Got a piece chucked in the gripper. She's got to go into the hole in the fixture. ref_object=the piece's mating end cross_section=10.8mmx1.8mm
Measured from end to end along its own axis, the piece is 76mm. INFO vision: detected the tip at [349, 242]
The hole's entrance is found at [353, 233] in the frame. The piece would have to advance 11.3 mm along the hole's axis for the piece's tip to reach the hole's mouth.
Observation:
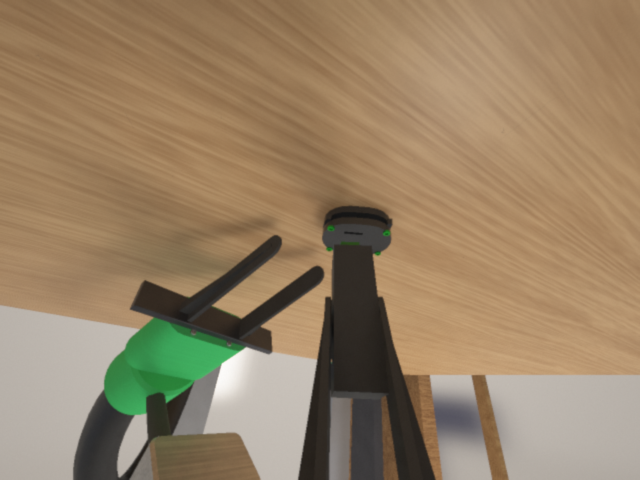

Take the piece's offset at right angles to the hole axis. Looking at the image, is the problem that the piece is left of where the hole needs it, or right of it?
It's left of it.

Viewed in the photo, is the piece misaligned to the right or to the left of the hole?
Left

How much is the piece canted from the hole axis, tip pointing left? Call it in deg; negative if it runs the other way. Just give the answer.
4.1

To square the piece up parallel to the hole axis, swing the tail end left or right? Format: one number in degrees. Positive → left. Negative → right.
4.1

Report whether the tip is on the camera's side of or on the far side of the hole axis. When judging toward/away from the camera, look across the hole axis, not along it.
Camera's side

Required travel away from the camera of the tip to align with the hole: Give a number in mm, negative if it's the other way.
6.9

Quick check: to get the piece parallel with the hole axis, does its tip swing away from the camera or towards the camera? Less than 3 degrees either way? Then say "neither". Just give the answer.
Towards

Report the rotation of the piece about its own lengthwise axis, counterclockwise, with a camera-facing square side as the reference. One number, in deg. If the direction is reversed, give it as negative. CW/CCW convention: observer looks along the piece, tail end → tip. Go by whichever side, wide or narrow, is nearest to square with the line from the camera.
-8.2

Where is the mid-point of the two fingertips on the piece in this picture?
[353, 301]

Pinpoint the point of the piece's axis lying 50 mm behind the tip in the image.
[354, 329]

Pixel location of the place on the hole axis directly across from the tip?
[352, 248]

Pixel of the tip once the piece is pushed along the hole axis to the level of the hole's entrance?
[350, 227]
